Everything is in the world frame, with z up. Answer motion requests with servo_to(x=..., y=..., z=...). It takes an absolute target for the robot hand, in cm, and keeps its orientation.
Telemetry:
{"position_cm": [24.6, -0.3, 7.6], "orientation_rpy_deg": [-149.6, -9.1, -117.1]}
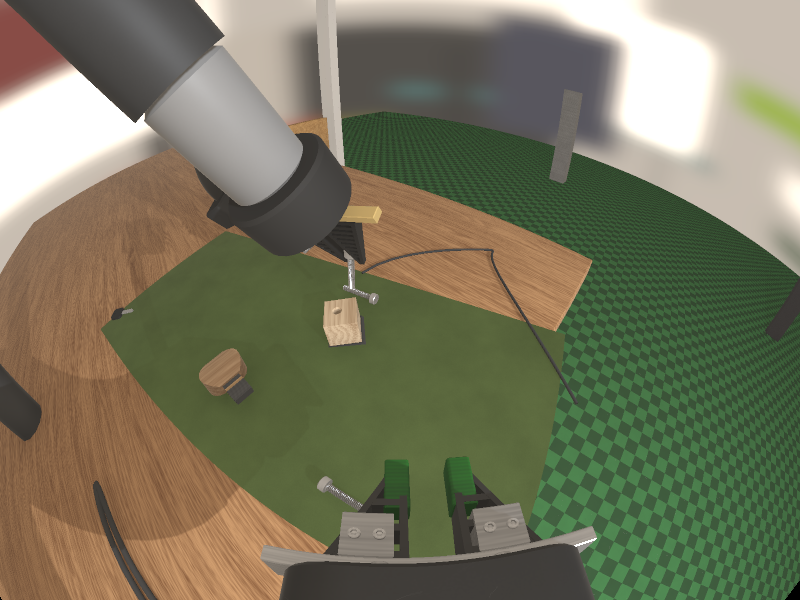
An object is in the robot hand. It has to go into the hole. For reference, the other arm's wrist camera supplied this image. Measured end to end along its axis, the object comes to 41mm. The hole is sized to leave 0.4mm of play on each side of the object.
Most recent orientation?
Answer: [-149.6, -9.1, -117.1]

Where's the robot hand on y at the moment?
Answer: -0.3
